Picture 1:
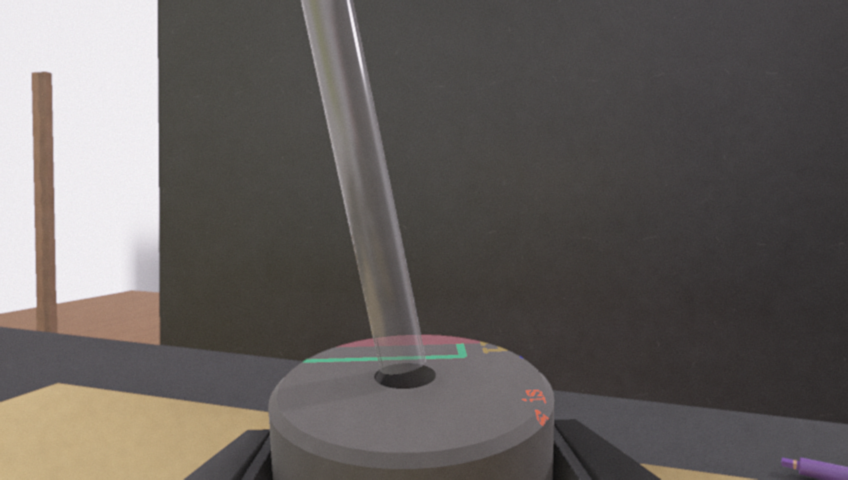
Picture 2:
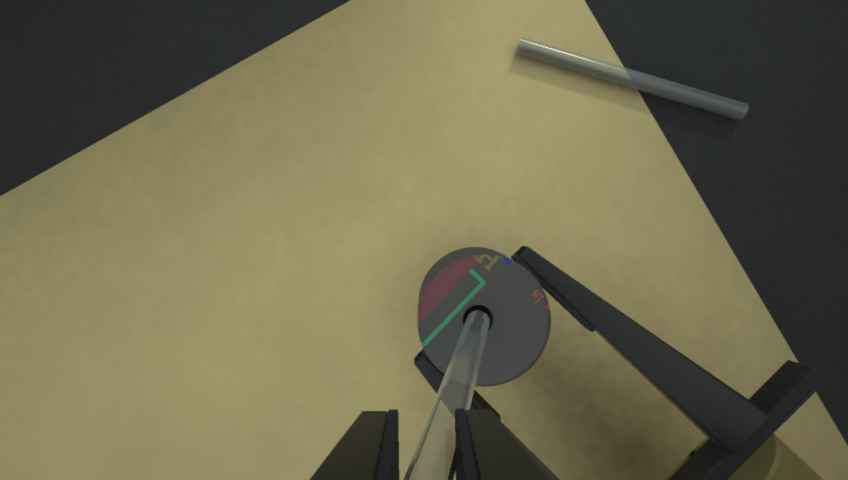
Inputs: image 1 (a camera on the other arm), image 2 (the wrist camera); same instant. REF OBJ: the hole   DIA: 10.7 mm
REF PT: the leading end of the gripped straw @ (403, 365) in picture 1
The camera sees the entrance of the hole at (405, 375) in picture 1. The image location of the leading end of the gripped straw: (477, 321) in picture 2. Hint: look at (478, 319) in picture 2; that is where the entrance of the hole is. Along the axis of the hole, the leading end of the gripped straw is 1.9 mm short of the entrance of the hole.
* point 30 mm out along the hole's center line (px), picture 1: (400, 202)
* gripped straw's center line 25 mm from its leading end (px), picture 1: (373, 222)
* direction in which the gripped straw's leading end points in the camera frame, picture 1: [0.19, 0.98, 0.10]
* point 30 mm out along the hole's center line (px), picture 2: (487, 340)
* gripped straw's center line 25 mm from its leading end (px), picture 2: (471, 344)
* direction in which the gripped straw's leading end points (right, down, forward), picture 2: [0.18, -0.13, 0.98]
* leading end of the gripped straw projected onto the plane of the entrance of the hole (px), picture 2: (477, 320)
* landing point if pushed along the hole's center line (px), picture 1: (403, 375)
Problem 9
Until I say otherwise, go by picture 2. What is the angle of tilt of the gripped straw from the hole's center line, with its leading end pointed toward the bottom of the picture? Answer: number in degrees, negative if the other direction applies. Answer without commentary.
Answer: -4
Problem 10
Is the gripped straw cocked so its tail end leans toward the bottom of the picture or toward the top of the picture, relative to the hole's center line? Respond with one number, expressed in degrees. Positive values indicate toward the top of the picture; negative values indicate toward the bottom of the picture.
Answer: -4
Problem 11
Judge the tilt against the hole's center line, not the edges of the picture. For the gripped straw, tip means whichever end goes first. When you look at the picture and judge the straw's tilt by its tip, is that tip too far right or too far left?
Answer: The tip is too far right.
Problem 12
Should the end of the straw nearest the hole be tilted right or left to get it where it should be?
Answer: left
